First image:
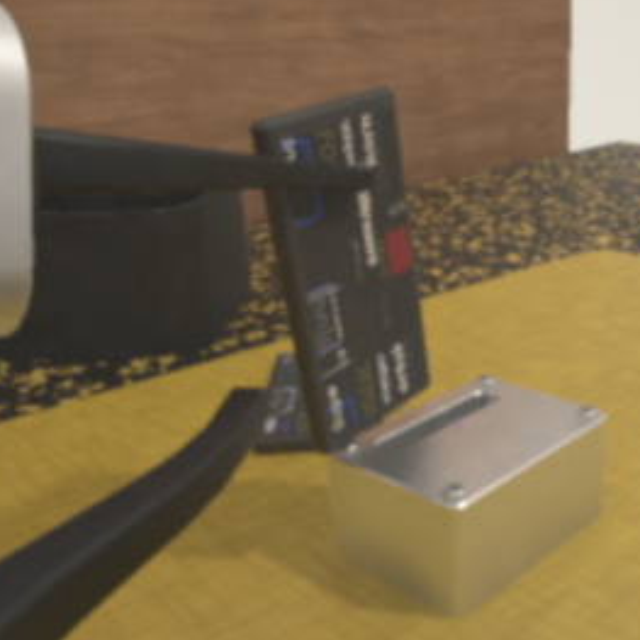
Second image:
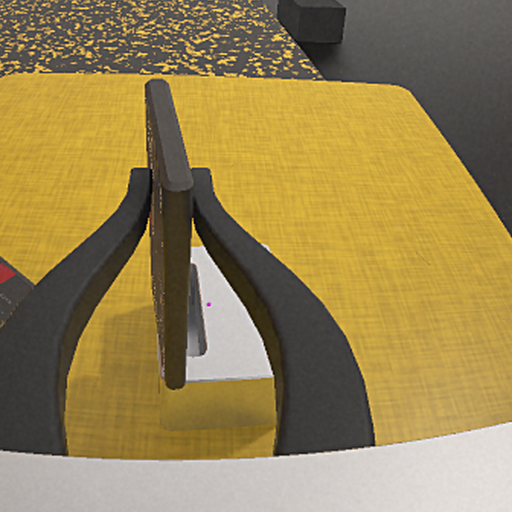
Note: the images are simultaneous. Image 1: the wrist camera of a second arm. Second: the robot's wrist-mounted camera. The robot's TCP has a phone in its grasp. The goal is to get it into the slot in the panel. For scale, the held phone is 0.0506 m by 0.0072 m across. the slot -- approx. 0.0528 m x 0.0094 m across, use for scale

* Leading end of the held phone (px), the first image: (376, 417)
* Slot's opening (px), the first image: (440, 419)
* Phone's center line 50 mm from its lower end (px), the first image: (352, 265)
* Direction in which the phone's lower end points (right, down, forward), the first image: [0.09, 0.89, 0.44]
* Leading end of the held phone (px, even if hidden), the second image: (167, 333)
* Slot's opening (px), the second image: (189, 305)
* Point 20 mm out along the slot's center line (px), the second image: (191, 270)
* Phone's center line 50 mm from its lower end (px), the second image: (166, 244)
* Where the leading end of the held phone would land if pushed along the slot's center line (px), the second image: (167, 340)
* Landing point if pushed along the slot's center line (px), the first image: (377, 430)
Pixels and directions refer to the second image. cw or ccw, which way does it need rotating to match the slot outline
cw
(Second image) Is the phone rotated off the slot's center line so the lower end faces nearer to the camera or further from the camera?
Further
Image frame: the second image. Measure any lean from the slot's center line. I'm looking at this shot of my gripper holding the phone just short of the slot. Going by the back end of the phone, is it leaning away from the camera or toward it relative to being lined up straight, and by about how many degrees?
Toward the camera, 6°
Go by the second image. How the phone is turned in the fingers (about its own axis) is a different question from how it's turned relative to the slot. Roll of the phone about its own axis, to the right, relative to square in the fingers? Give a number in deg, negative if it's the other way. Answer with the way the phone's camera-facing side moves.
7
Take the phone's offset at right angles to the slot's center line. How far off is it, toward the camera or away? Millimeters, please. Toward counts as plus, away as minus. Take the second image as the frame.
+19.1 mm
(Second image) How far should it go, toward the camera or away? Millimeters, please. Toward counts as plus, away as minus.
-19.1 mm
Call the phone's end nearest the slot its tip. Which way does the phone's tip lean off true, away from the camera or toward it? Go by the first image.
Away
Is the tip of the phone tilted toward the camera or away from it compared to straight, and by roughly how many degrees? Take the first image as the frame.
Away from the camera, 4°
